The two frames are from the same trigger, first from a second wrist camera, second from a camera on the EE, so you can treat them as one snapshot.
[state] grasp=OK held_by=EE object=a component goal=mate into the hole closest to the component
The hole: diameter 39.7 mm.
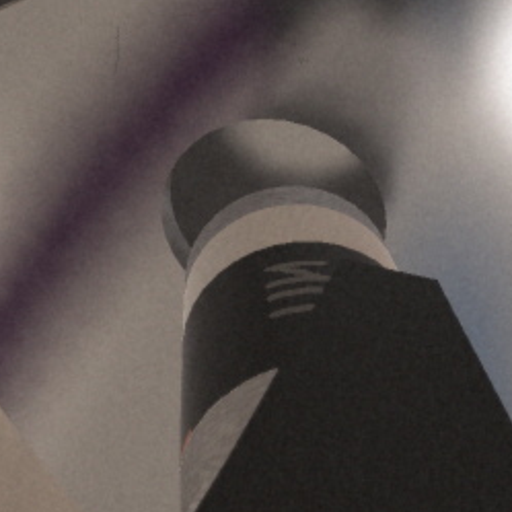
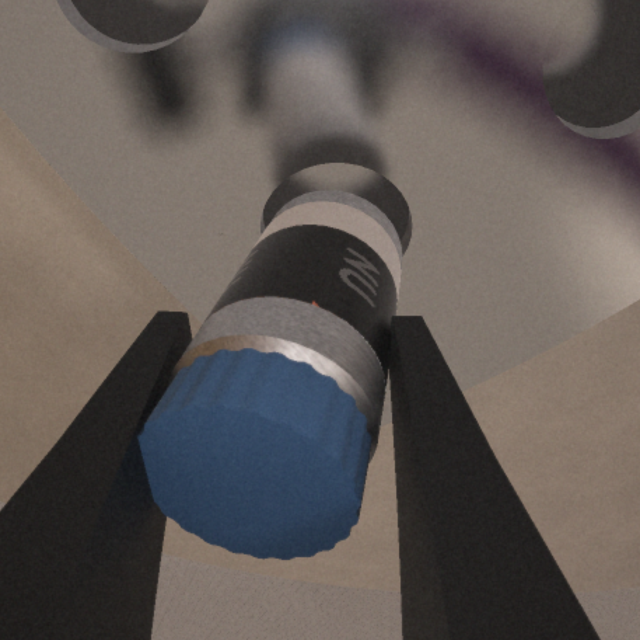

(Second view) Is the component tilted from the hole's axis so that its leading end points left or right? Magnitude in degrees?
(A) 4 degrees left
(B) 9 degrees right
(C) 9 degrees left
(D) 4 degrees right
B
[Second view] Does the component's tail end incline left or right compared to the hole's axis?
left
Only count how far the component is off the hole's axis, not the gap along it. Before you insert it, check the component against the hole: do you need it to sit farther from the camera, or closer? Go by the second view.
Farther
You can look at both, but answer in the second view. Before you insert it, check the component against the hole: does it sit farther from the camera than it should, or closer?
Closer
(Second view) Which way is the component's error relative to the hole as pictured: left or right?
Left
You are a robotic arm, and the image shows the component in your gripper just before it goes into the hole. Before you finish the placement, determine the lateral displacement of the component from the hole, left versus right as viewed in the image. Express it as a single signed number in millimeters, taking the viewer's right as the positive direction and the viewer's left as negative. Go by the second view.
-0.7 mm
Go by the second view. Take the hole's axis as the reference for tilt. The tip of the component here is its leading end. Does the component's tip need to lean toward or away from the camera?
It needs to lean toward the camera.
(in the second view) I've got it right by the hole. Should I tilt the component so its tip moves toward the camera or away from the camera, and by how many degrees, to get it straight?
Tip toward the camera, 10°
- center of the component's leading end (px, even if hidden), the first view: x=287, y=276
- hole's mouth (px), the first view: x=272, y=223
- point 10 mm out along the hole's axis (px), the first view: x=264, y=255
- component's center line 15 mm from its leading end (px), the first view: x=297, y=324
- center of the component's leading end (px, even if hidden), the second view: x=333, y=252
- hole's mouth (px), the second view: x=336, y=230
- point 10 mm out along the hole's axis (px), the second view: x=336, y=253
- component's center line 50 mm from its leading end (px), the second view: x=283, y=385
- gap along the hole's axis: 15.7 mm
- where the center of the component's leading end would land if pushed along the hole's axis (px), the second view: x=333, y=216
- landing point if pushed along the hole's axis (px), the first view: x=298, y=225
